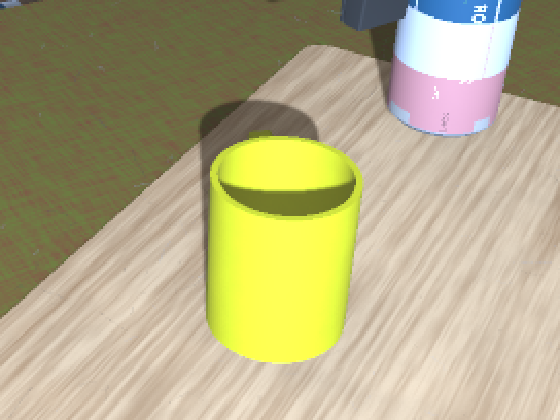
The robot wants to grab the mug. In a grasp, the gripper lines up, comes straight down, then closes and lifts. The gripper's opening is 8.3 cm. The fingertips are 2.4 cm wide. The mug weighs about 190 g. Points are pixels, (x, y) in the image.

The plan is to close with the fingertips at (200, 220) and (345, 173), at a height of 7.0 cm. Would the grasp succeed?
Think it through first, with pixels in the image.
Way in: clear.
The fingers overlap it by 1.5 cm from their tips.
Width at the pads: 7.0 cm
Once gripped, the pads press on it head-on.
Weight: about 190 g
Center of mass: (277, 249), 0.2 cm horizontally from the middle of where it's gripped
The pads can hold that.
Answer: Yes.
